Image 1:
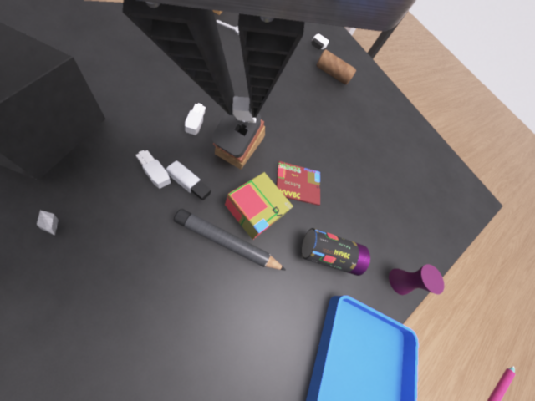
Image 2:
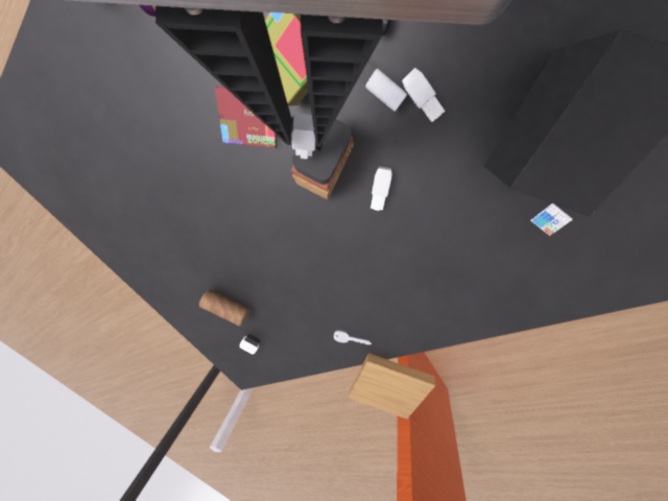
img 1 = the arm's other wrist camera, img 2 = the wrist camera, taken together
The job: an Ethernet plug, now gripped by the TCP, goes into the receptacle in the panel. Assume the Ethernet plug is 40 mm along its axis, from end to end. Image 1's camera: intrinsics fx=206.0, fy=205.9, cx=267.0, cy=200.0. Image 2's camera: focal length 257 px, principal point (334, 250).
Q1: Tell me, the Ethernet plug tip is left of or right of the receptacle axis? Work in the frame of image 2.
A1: Left

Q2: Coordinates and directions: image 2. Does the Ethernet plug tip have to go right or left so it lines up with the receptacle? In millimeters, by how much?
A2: Right, 9.3 mm

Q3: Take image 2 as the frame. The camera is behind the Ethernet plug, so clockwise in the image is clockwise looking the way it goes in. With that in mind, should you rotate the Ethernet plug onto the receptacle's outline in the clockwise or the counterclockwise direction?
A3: Rotate it in the clockwise direction.

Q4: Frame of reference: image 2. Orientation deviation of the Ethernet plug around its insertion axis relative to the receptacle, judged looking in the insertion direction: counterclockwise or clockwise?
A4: counterclockwise

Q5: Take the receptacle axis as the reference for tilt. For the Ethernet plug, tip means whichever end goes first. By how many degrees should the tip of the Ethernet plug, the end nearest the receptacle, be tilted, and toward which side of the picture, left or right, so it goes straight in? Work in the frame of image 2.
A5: 6° to the right

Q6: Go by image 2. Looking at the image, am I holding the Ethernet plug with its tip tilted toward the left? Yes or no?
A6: Yes

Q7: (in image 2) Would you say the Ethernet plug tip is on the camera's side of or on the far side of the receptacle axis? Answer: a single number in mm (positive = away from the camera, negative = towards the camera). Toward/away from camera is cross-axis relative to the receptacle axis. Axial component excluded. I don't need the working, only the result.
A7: -6.9

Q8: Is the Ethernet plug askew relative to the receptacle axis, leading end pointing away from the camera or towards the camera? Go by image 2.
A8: Towards

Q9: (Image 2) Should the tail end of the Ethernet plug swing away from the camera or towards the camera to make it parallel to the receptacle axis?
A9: Towards
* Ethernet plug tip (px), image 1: (249, 118)
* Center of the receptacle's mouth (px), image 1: (241, 130)
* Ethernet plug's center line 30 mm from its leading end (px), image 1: (243, 108)
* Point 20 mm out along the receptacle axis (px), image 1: (238, 123)
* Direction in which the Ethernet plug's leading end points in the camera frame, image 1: [0.07, -0.13, 0.99]
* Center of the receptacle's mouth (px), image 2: (315, 143)
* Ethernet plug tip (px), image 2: (304, 151)
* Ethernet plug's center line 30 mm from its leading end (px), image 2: (304, 130)
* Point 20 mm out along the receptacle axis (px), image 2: (314, 133)
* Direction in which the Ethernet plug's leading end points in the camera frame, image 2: [-0.11, 0.04, 0.99]
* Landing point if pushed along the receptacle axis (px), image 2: (305, 154)
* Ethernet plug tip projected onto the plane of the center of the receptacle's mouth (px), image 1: (250, 121)

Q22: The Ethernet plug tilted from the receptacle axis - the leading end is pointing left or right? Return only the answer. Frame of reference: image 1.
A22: Right

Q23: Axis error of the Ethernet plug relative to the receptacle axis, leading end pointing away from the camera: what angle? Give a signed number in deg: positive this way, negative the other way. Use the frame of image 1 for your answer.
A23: 3

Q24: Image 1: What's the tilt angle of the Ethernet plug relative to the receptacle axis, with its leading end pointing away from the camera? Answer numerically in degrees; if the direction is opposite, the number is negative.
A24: 3
